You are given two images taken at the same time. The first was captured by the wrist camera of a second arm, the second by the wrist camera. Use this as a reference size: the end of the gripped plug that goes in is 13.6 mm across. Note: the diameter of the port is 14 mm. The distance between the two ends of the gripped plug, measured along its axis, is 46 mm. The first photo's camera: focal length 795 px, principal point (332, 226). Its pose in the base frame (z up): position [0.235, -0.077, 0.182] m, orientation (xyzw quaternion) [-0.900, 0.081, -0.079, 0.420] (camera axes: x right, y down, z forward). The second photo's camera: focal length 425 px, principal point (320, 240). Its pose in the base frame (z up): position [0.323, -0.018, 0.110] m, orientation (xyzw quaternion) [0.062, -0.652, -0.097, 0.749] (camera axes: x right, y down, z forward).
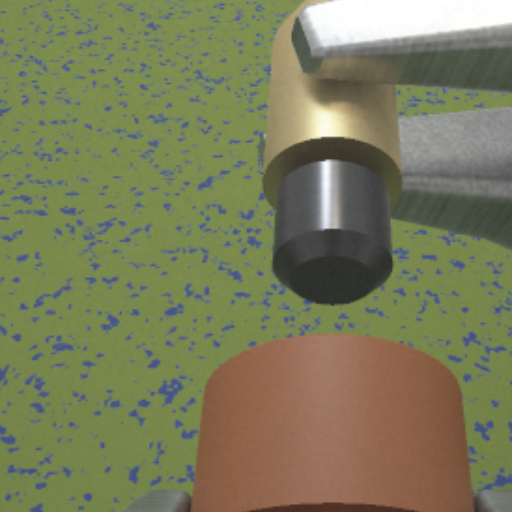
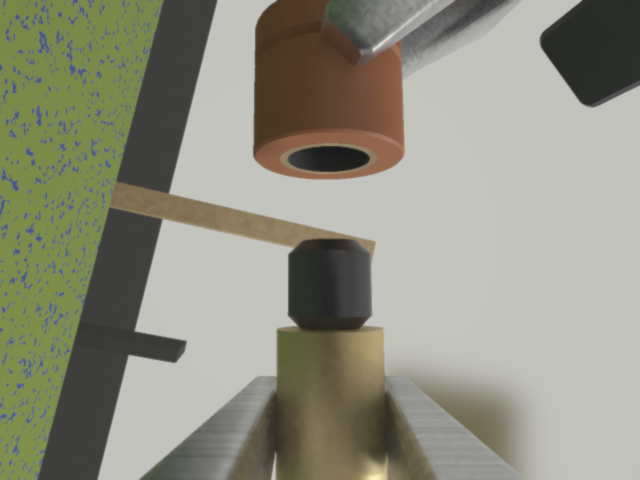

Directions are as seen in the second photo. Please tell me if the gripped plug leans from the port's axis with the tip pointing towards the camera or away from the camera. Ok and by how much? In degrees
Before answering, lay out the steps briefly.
If it were straight, the gripped plug would be seen about 83° from end-on
It's seen about 83° from end-on
Its rear end leans 83 - 83 = 0°
Answer: 0 deg
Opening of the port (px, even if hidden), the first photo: (332, 398)
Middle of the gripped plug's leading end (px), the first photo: (332, 281)
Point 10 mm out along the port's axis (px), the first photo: (332, 312)
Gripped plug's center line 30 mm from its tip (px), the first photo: (332, 97)
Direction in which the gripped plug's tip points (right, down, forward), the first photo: [0.00, 0.78, -0.63]
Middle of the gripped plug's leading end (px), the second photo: (329, 242)
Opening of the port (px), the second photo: (328, 160)
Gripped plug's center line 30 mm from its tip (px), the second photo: (330, 432)
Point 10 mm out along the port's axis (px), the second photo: (329, 217)
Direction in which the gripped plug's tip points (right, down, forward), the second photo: [-0.01, -0.99, 0.13]
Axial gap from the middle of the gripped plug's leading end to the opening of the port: 14.1 mm
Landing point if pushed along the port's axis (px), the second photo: (328, 160)
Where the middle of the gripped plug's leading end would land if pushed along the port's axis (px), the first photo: (332, 398)
